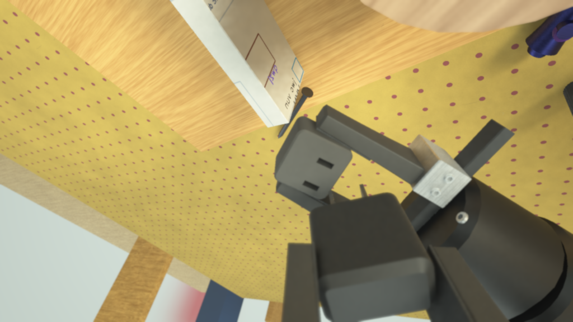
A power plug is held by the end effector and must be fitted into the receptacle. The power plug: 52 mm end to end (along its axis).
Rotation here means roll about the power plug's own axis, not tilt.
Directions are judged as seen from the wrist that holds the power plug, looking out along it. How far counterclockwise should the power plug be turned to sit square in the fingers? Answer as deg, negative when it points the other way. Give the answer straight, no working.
-17
